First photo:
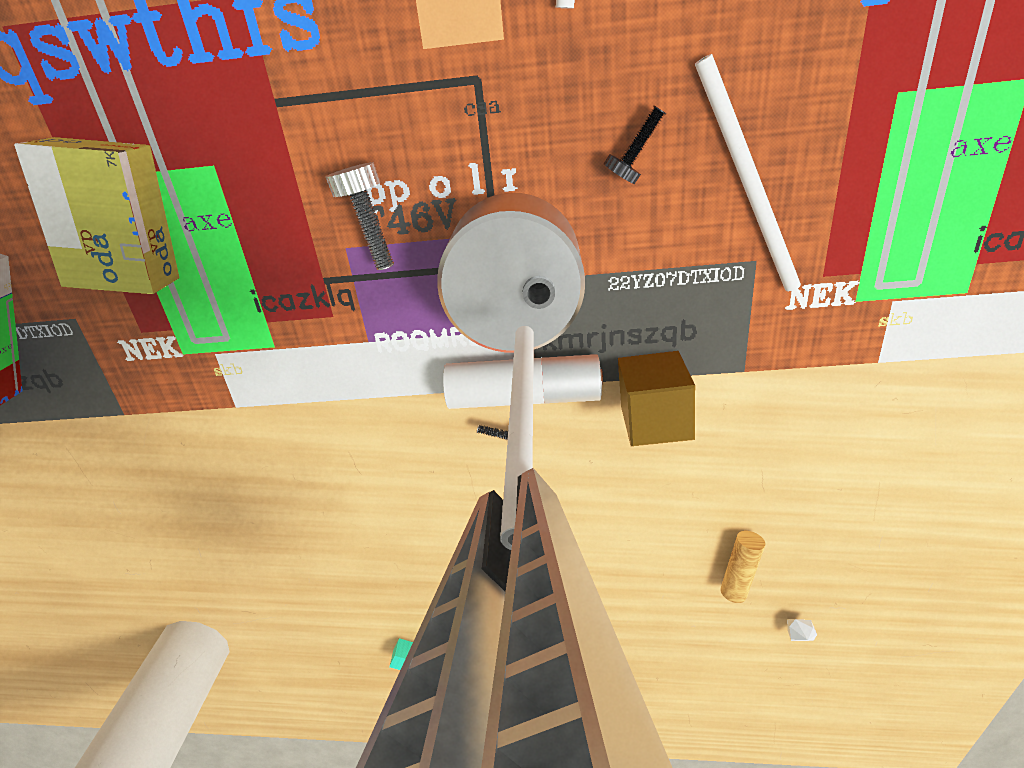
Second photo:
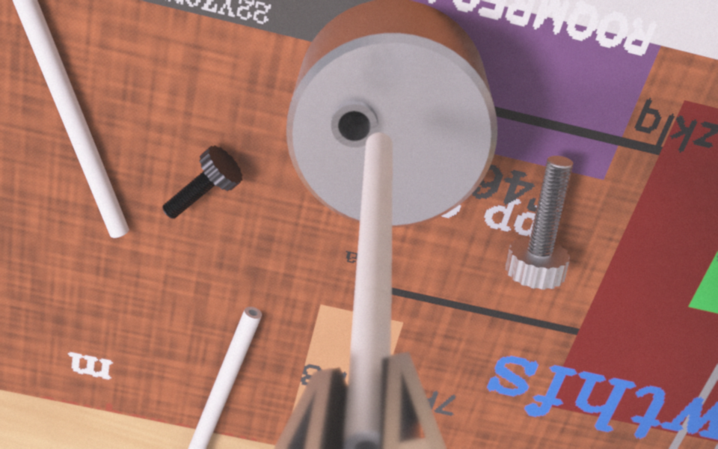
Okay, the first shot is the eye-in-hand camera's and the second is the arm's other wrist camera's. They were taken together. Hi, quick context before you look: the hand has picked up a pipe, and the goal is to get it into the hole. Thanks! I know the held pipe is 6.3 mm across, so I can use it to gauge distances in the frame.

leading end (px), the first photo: (524, 334)
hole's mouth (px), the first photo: (538, 293)
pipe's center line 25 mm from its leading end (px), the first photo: (523, 367)
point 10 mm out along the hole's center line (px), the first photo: (539, 303)
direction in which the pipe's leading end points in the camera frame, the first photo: [0.04, -0.50, 0.87]
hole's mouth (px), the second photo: (354, 126)
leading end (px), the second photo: (379, 144)
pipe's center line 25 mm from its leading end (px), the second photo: (377, 194)
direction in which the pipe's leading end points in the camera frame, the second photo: [0.04, -0.50, 0.87]
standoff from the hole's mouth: 21.9 mm
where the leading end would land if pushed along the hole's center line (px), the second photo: (380, 109)
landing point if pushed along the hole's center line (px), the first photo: (525, 310)
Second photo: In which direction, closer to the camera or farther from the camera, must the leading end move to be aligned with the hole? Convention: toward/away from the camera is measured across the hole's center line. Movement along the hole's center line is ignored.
farther
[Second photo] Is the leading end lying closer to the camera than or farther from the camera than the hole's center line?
closer
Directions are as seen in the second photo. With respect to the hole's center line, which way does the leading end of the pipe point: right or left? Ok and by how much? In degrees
0.0°
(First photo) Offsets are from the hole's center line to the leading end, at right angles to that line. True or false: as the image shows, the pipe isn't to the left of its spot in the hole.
False
